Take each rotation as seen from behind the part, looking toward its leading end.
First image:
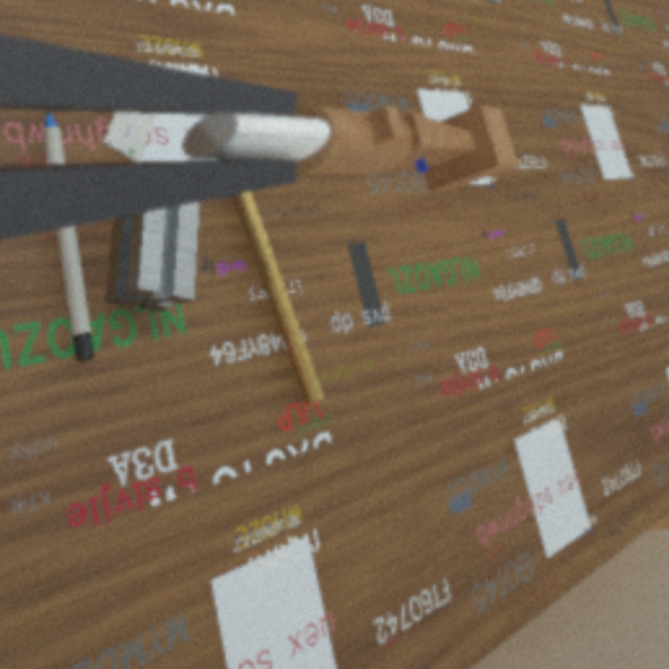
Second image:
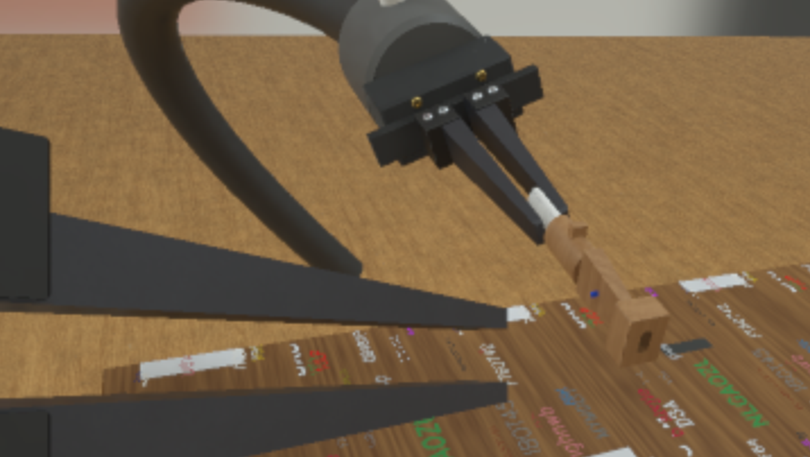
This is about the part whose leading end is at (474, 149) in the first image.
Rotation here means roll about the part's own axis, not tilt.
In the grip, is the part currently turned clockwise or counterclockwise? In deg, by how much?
20° counterclockwise
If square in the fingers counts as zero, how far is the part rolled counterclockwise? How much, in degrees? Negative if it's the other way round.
20
